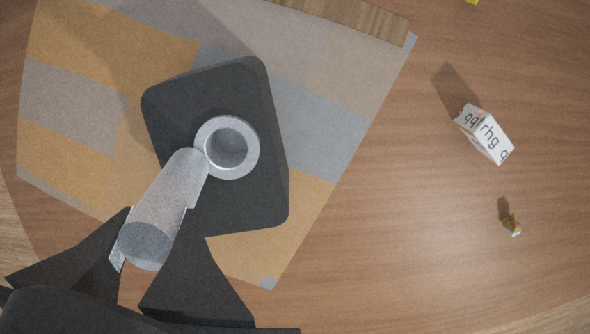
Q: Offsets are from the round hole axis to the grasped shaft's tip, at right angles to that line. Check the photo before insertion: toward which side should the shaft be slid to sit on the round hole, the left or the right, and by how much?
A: The right, 20.4 mm
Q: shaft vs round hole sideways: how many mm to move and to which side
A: 20.4 mm, right
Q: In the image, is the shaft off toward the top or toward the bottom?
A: Bottom
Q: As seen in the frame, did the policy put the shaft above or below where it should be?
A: Below
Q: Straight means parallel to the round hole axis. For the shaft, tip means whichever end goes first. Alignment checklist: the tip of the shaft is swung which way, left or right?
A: left
